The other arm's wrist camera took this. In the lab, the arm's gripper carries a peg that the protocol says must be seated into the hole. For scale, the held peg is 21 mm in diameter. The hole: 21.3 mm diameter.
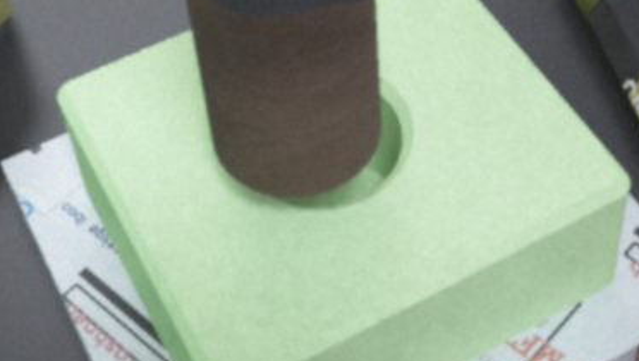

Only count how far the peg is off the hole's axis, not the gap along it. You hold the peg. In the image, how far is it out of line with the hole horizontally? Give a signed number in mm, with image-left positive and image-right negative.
+2.8 mm

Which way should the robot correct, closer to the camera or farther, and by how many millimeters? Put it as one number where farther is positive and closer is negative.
+4.4 mm
